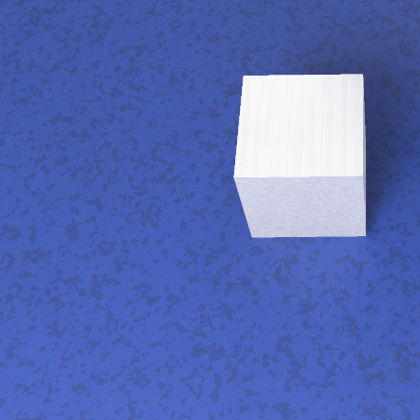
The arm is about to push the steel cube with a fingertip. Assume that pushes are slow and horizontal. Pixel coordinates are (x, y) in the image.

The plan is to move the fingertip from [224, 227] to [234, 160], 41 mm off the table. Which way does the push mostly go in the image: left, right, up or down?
up

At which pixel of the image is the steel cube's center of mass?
[306, 157]

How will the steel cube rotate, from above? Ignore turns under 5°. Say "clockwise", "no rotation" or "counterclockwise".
clockwise
